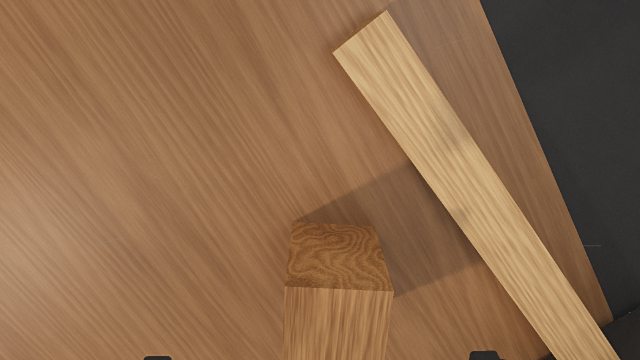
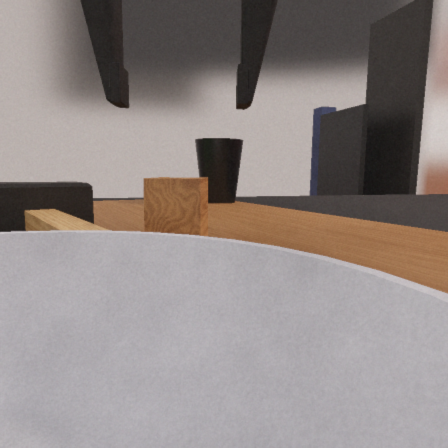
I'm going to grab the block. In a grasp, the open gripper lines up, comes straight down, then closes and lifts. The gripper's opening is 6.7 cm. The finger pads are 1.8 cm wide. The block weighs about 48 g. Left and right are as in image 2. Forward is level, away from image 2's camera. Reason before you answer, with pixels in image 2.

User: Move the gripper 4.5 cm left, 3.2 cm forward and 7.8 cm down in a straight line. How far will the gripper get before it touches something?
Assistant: Path of the gripper's tip: [181, 106] to [124, 225]
Height above the table: 9.3 cm to 1.5 cm
After 5.4 cm, a finger hits the block at [198, 178].
Answer: About 5.4 cm
